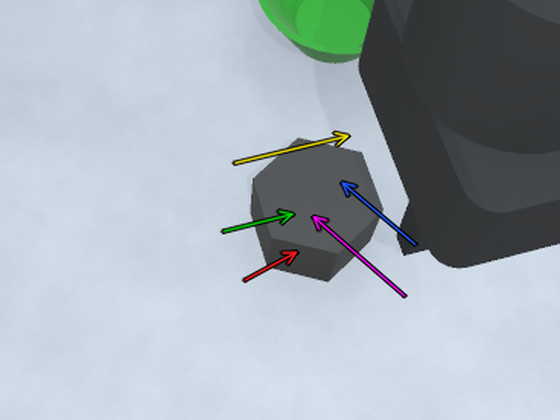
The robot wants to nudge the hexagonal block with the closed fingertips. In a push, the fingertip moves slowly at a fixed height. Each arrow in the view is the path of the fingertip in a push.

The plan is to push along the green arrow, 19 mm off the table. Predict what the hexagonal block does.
It slides along with almost no turn.
